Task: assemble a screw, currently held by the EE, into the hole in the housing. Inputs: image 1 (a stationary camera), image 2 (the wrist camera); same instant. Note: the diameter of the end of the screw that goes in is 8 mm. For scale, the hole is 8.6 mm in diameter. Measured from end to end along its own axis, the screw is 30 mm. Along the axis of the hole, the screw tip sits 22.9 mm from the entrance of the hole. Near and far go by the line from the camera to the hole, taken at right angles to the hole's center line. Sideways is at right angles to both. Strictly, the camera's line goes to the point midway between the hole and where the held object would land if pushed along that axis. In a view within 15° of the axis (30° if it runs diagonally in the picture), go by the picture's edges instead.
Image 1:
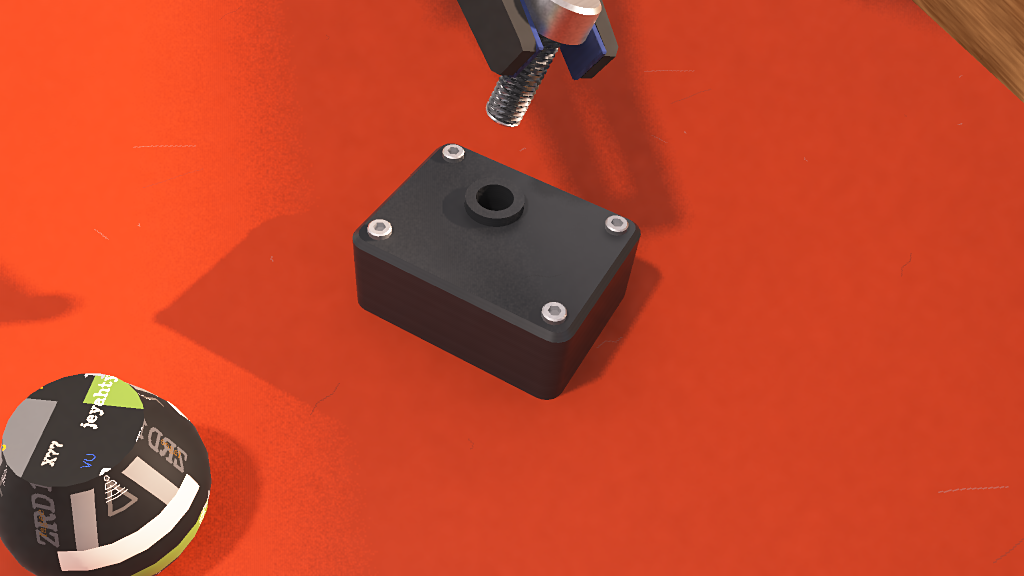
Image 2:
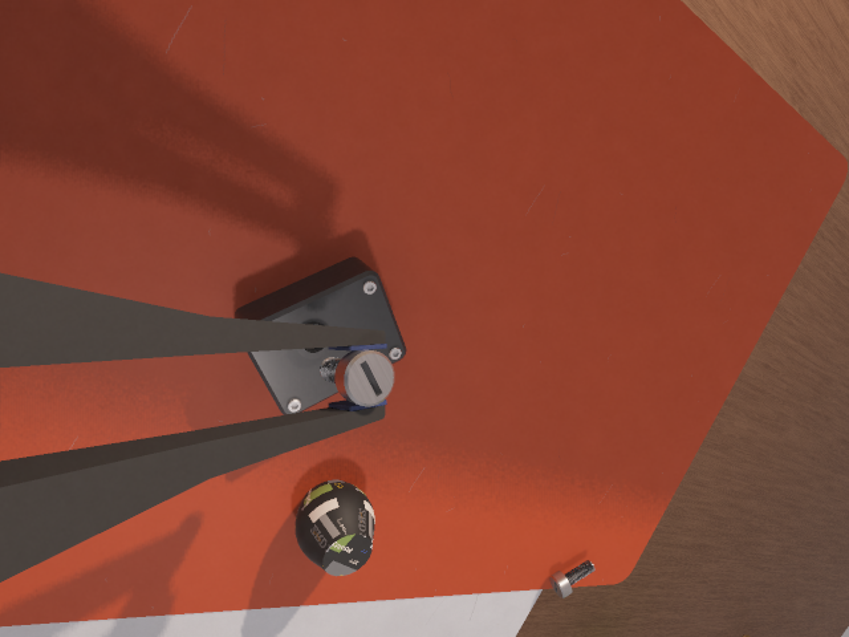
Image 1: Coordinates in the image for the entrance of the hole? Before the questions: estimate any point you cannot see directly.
(494, 197)
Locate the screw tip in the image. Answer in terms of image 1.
(502, 115)
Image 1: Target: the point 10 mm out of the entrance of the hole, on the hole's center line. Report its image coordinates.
(497, 163)
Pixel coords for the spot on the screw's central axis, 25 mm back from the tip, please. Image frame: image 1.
(555, 10)
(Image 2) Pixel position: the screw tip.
(330, 369)
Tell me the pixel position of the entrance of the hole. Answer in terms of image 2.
(314, 342)
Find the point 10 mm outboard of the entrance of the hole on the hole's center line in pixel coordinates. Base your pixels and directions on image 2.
(321, 353)
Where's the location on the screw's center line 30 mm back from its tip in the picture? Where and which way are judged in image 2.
(371, 378)
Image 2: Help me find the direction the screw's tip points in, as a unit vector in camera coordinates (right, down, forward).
[-0.52, 0.00, 0.85]
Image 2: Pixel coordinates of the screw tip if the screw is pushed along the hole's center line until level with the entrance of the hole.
(314, 341)
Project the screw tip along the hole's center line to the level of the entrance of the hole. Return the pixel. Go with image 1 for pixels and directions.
(495, 197)
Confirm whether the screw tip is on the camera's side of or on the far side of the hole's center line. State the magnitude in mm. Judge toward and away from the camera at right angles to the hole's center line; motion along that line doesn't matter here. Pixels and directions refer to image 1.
far side, 0.1 mm
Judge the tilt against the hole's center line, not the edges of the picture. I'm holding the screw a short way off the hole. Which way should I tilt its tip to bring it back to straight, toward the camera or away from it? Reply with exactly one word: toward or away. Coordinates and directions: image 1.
away
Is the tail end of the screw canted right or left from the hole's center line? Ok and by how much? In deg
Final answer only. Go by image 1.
right, 19°
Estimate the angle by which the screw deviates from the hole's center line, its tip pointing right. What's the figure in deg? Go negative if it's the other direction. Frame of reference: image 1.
-19
